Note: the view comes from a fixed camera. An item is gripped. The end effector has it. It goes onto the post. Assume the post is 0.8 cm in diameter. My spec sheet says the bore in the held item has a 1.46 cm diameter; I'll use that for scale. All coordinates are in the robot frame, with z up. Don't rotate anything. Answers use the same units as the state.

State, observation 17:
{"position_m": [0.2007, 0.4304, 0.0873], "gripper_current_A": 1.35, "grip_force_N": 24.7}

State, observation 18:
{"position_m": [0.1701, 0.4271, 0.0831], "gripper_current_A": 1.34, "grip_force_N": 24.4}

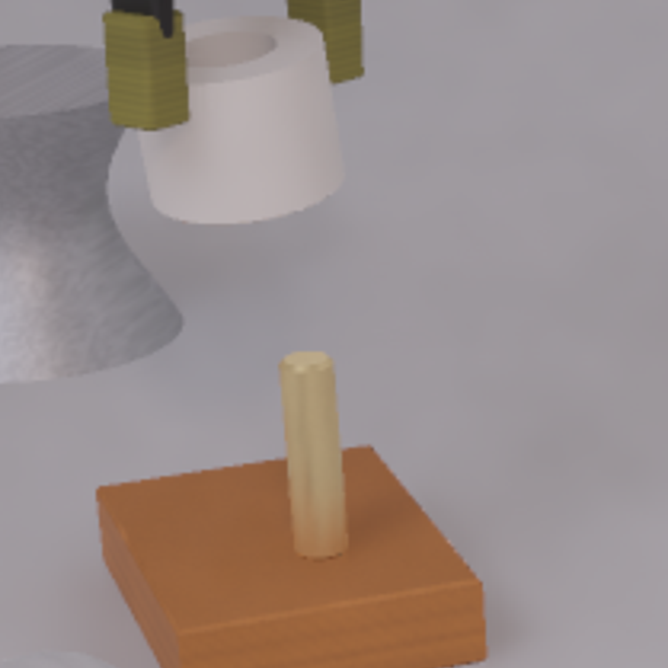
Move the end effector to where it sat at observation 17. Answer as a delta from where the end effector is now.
[0.0306, 0.0033, 0.0042]
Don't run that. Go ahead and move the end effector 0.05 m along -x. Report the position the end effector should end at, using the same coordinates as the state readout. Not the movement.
[0.1201, 0.4271, 0.0831]
